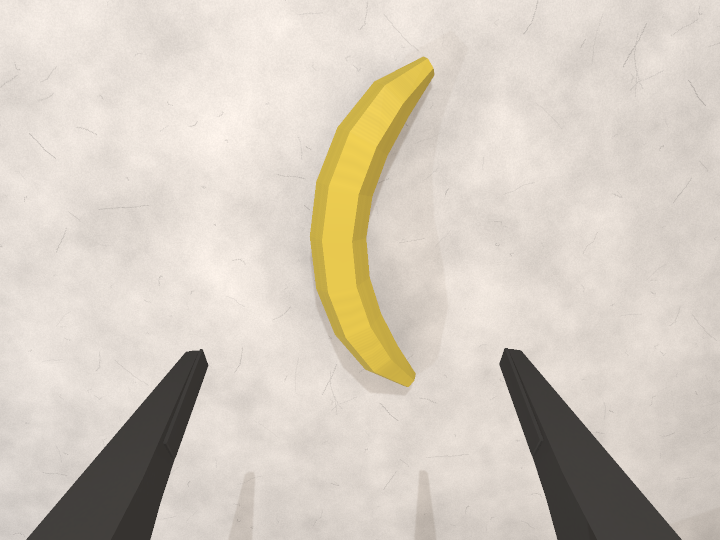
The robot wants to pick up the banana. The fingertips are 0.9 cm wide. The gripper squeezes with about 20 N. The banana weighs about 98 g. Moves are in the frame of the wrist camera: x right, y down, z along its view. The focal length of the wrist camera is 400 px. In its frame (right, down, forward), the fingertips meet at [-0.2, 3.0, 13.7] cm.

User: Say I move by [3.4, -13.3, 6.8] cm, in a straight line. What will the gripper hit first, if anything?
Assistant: Nothing

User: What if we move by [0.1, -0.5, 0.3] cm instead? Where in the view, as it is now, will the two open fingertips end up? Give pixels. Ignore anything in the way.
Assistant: [211, 340] and [499, 339]

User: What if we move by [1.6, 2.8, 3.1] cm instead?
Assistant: [273, 409] and [514, 407]

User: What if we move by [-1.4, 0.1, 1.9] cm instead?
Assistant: [187, 349] and [447, 348]

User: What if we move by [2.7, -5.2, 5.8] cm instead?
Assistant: [307, 223] and [514, 224]
